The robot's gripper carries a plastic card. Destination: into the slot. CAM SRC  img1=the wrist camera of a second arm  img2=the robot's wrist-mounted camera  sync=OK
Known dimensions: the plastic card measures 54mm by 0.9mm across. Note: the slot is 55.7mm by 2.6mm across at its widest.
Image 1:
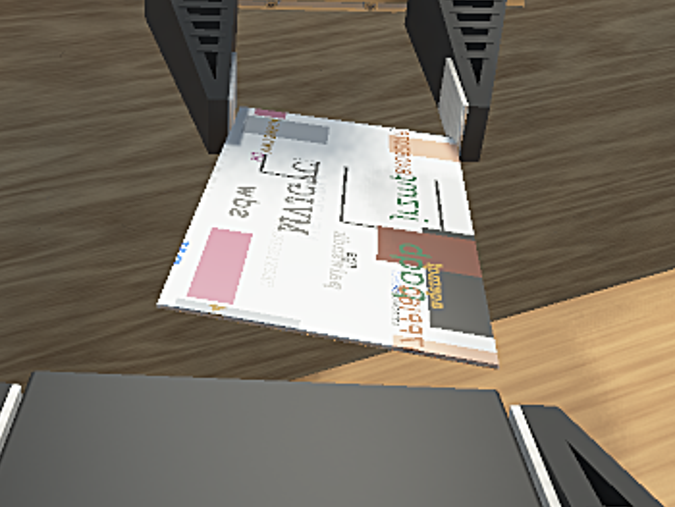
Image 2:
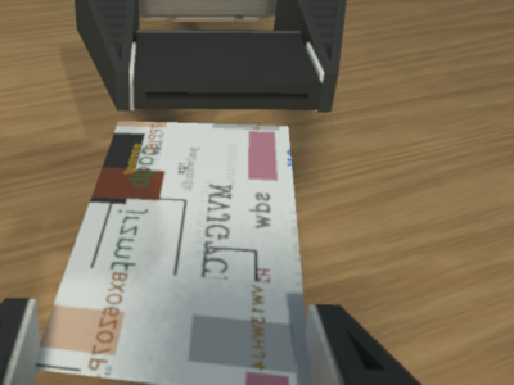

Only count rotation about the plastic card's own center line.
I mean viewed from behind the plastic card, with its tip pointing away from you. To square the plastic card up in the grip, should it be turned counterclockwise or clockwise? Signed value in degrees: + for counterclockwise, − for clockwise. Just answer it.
-4
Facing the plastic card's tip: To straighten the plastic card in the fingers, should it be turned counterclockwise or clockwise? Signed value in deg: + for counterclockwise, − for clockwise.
4
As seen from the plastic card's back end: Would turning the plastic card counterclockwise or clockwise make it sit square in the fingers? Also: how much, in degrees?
Clockwise, 4°
